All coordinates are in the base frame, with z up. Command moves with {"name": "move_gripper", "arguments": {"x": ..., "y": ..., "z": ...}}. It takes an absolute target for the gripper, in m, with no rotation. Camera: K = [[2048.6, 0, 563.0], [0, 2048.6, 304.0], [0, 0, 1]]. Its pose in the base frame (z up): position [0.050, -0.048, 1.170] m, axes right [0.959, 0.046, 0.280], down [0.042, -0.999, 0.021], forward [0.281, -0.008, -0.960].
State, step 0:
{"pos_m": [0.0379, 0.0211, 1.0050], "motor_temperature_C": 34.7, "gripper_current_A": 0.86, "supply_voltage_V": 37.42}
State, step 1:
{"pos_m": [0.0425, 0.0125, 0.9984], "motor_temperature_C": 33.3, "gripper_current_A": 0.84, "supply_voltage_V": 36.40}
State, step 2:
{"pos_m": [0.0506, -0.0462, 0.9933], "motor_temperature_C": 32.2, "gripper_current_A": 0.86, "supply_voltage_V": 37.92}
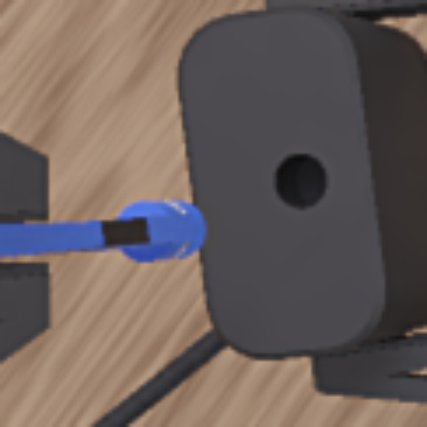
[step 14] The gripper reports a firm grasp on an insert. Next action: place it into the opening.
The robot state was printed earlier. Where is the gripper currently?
[0.0506, -0.0462, 0.9933]

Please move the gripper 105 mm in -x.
{"name": "move_gripper", "arguments": {"x": -0.0544, "y": -0.0462, "z": 0.9933}}

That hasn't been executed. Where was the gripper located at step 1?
[0.0425, 0.0125, 0.9984]
